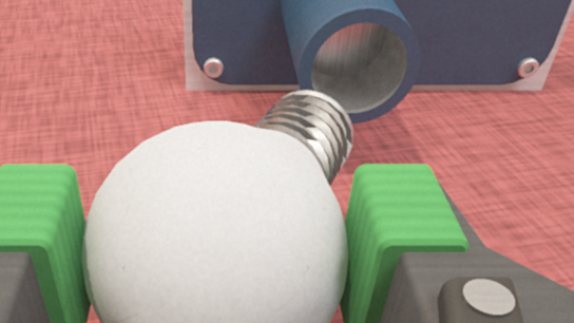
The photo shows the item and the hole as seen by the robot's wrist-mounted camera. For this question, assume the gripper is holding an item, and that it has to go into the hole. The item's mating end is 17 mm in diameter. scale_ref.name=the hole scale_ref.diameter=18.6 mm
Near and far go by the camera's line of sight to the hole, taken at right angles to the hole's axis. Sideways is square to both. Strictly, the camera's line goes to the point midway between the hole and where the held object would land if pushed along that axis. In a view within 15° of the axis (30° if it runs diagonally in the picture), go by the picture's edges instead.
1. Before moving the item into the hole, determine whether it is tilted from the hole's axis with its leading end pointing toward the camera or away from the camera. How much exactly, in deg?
away, 12 deg
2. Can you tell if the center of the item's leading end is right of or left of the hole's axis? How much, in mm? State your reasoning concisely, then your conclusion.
Leading end at [310, 131], hole at [358, 70]
Gap along the axis ≈ 14.8 mm
Pushed straight in, it lands at [301, 94]
Its miss has a component of 61.5 px left
Scale that way ≈ 5.21 px/mm
Offset = 61.5 / 5.21 = 11.8 mm
So: left, 11.8 mm
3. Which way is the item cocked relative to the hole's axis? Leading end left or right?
right
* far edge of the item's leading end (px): [320, 168]
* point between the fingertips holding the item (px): [215, 227]
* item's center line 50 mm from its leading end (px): [172, 309]
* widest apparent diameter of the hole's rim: 100 px
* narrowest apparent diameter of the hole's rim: 84 px
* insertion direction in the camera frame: [0.00, -0.67, 0.75]
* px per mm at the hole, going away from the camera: 4.6
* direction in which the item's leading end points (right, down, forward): [0.46, -0.59, 0.67]
